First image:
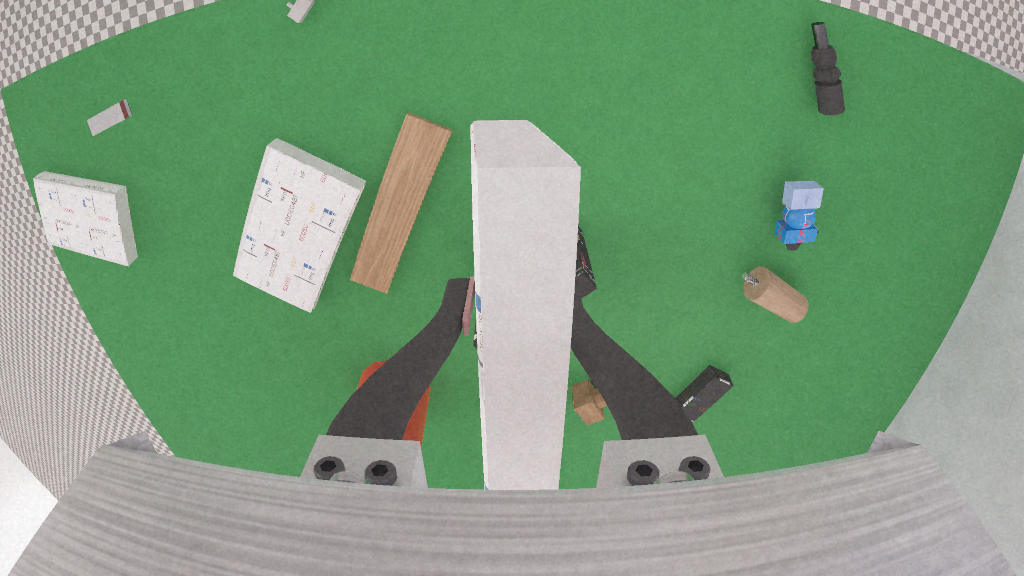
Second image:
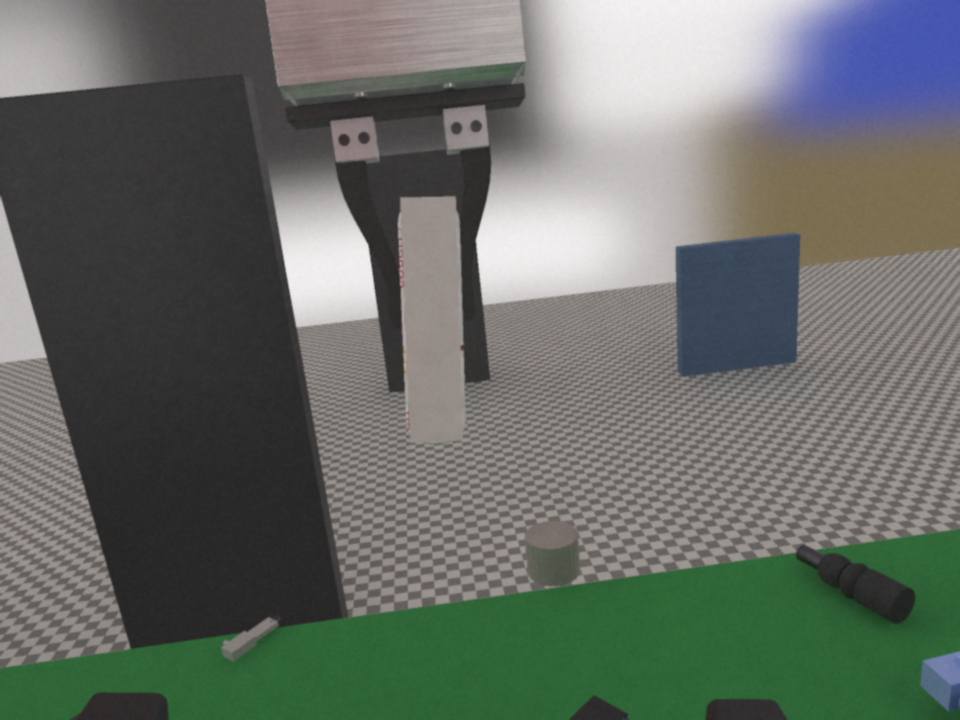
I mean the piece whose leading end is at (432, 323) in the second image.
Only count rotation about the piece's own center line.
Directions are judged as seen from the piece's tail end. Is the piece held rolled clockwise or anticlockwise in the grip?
anticlockwise
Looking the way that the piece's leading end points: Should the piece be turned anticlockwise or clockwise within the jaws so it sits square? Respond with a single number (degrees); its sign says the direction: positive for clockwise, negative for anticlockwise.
5
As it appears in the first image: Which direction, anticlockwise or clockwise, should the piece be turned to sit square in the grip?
clockwise
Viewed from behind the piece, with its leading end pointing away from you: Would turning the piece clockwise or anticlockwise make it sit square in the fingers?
clockwise
